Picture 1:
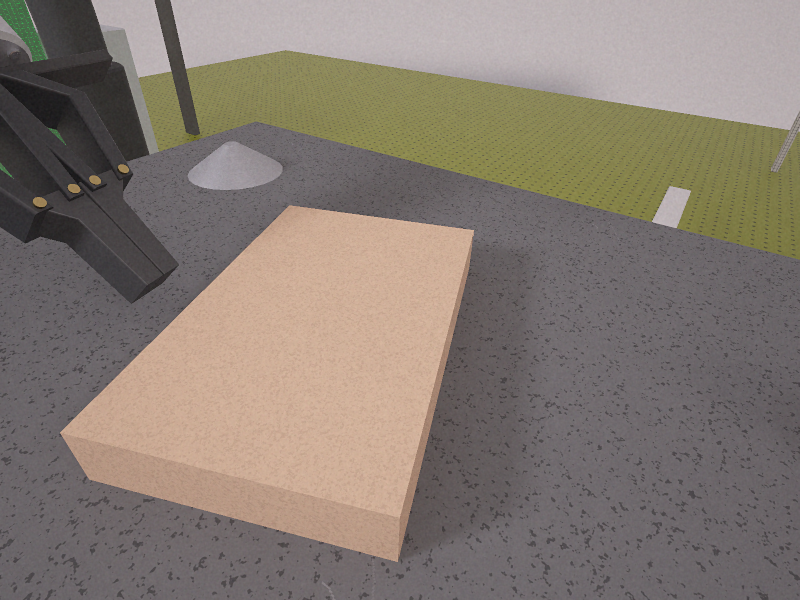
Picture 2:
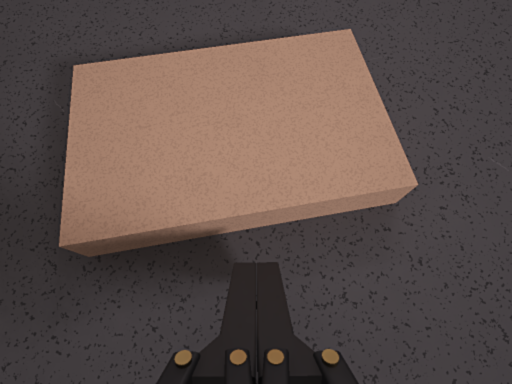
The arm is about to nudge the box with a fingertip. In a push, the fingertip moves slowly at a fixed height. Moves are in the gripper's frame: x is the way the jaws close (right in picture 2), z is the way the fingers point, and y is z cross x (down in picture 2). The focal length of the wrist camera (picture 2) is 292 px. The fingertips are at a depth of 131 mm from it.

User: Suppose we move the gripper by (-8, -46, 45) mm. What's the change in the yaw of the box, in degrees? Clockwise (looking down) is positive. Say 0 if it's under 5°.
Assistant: 0

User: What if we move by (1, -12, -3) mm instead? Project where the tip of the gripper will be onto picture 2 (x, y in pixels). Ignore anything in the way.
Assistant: (258, 265)

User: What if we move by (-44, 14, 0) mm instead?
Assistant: (161, 309)
